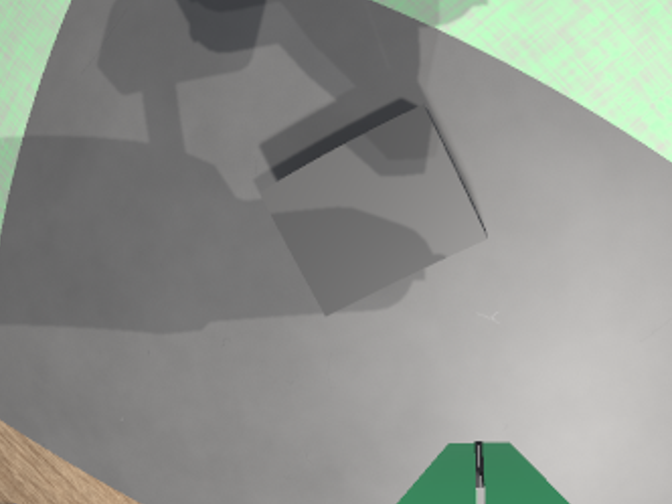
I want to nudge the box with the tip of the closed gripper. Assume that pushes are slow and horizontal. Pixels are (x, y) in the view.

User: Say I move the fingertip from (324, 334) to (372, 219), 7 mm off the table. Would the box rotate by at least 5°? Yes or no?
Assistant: No
